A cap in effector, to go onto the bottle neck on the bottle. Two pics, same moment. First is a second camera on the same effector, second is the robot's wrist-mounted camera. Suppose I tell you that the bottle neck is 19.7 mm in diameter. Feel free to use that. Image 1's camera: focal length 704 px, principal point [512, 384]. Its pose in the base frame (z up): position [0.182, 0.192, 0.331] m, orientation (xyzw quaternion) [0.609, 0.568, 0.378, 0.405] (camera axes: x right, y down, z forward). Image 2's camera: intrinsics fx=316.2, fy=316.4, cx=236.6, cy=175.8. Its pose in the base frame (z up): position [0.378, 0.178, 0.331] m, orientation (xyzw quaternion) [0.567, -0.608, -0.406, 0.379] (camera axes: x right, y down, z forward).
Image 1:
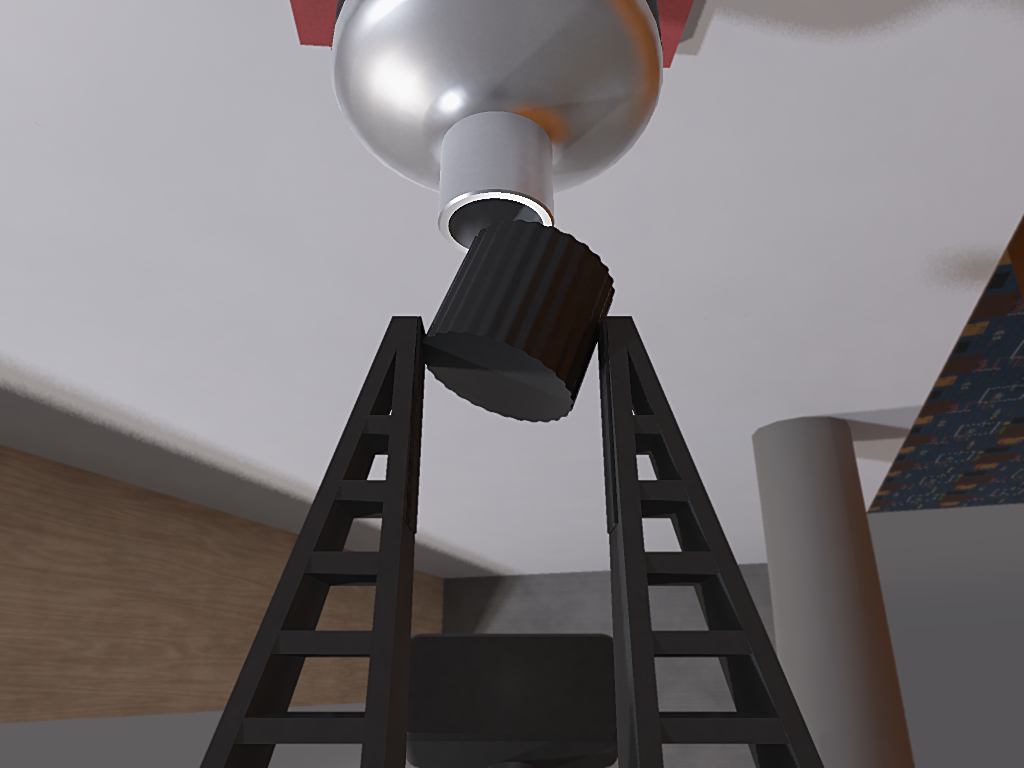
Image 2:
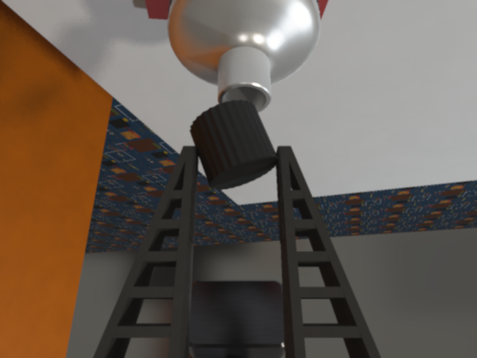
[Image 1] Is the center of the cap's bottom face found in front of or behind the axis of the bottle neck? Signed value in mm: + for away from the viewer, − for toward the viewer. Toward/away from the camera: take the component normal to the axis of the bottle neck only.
0.2
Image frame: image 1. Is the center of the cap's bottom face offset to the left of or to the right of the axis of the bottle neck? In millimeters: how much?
right, 7.6 mm
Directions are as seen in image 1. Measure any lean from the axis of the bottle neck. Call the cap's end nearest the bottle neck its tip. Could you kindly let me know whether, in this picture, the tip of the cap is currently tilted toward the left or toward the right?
The tip is tilted toward the right.
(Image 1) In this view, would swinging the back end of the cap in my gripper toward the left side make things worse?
Yes
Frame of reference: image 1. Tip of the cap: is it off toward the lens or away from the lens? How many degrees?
Away from the lens, 4.6°
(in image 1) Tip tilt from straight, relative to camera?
4.6° away from the camera.
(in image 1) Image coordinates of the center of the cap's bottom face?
[541, 273]
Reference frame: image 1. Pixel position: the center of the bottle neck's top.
[496, 228]
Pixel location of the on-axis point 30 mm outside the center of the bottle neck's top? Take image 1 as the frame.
[494, 392]
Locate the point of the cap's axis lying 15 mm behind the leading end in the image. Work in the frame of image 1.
[509, 347]
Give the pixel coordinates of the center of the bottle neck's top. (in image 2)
[244, 100]
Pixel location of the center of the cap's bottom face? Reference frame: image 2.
[223, 121]
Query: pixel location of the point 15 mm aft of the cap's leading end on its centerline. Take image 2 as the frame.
[238, 158]
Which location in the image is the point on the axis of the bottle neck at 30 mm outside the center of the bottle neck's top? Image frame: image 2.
[245, 176]
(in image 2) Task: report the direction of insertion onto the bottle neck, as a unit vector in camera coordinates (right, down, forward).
[0.00, -0.92, 0.38]
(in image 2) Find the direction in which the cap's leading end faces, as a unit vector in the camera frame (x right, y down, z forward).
[-0.35, -0.89, 0.29]
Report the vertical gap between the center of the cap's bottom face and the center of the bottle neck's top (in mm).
8.9 mm
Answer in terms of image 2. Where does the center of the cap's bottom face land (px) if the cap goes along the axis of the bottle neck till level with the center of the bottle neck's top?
[223, 100]
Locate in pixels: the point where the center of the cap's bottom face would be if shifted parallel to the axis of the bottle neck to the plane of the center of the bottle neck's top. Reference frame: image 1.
[541, 228]
